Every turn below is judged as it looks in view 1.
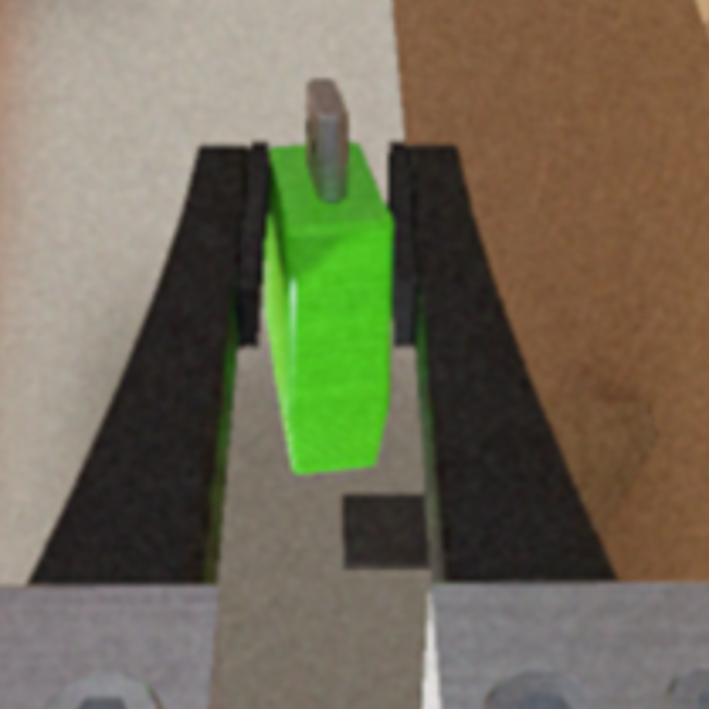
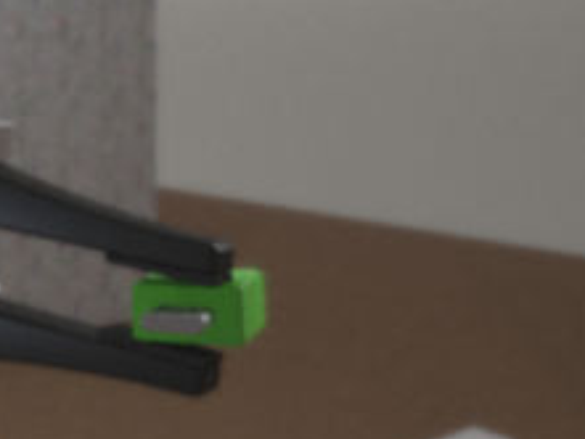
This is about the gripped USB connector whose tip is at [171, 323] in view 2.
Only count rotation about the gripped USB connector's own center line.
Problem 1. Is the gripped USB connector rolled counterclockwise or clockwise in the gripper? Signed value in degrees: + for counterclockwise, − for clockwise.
9
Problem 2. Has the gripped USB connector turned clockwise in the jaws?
no
